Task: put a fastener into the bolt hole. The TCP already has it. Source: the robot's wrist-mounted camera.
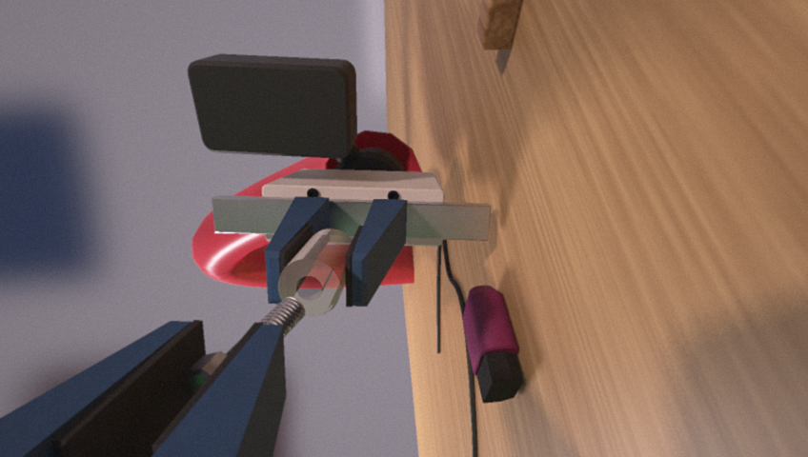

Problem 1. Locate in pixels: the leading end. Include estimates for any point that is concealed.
(294, 307)

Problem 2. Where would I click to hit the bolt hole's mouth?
(309, 288)

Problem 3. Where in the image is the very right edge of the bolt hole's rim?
(322, 288)

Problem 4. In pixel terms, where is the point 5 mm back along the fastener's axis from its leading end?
(280, 321)

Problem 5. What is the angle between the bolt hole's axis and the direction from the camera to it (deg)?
27

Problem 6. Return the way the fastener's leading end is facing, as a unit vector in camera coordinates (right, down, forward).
[0.38, -0.44, 0.81]

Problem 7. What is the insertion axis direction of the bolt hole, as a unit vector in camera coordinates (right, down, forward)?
[0.02, -0.25, 0.97]

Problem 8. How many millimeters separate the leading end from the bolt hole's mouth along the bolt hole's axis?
8.8 mm

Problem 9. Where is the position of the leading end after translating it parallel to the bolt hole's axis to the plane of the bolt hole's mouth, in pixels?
(305, 290)

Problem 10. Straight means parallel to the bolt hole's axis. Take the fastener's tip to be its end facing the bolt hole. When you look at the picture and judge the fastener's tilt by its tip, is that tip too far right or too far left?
The tip is too far right.

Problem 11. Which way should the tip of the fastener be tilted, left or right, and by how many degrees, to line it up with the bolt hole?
Left, 22 degrees

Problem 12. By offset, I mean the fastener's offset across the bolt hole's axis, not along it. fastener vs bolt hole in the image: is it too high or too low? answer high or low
low

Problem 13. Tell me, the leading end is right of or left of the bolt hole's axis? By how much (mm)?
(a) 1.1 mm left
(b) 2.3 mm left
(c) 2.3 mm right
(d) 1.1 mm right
a

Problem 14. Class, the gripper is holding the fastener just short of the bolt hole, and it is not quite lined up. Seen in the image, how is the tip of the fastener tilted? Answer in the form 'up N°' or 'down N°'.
up 13°

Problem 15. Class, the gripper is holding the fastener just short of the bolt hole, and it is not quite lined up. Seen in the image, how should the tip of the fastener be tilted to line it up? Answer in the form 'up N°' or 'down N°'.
down 13°
